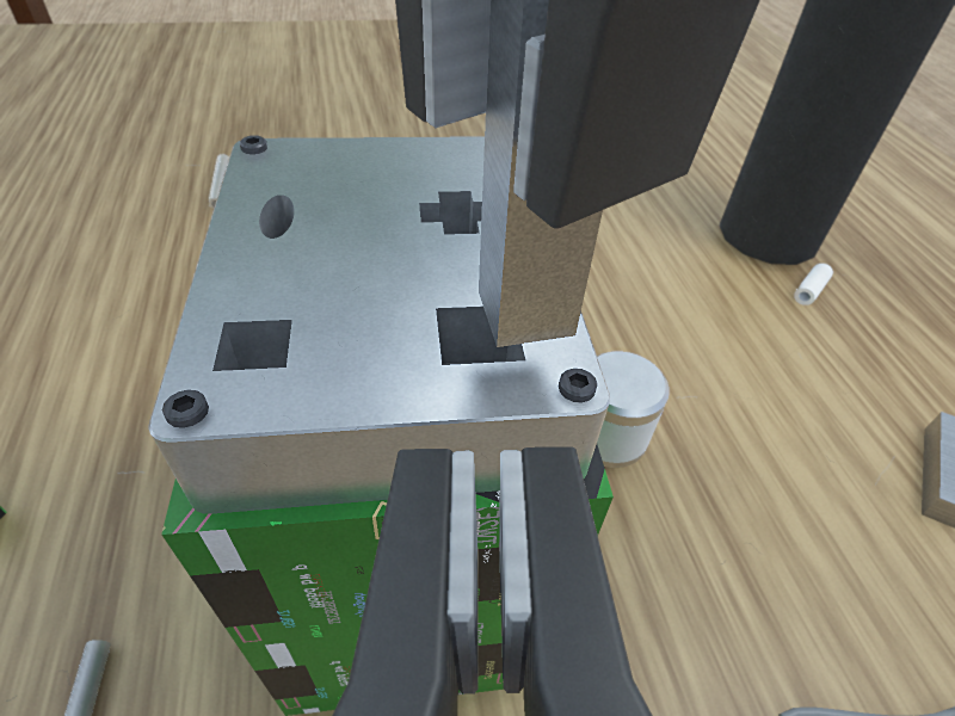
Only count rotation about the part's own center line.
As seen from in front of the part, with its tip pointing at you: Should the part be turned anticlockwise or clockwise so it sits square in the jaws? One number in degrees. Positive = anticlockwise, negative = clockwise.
-22
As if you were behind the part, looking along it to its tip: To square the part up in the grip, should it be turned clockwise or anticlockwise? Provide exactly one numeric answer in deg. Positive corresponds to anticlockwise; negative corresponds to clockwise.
+22
